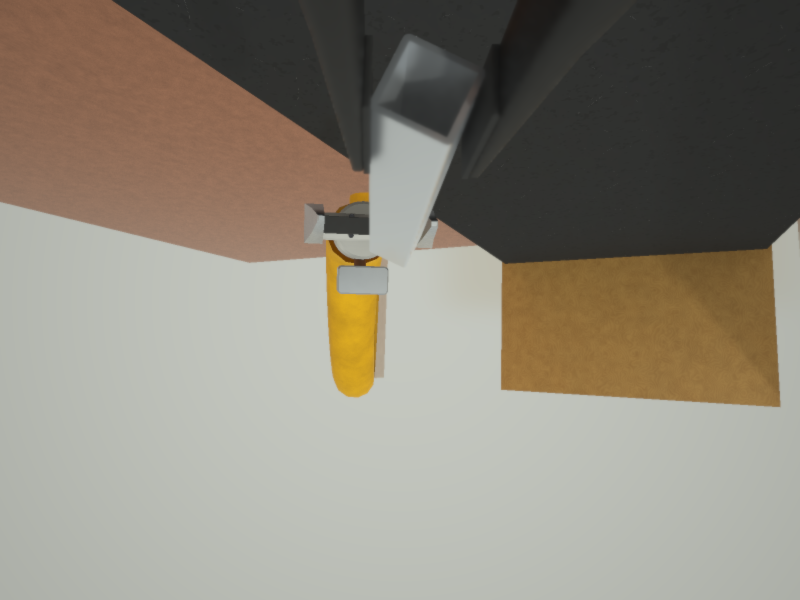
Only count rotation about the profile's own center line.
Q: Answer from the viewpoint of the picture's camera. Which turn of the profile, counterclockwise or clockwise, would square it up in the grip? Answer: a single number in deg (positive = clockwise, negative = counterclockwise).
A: -23

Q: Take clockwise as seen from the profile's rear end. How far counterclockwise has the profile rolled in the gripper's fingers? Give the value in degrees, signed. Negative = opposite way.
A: -23
